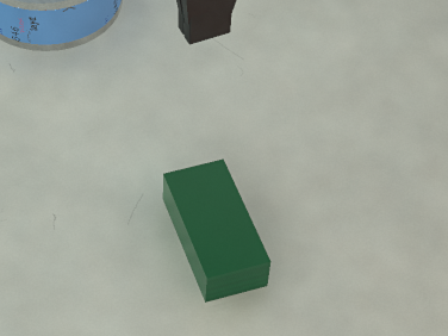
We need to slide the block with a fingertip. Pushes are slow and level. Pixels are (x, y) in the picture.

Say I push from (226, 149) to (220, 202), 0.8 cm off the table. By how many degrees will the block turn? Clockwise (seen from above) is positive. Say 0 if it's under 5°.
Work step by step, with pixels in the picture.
In the picture, it goes mostly down.
The center of mass is at (214, 229).
The push's line passes through the center of mass.
Pushing down, through the center of mass, slides it with almost no turn.
Answer: 0
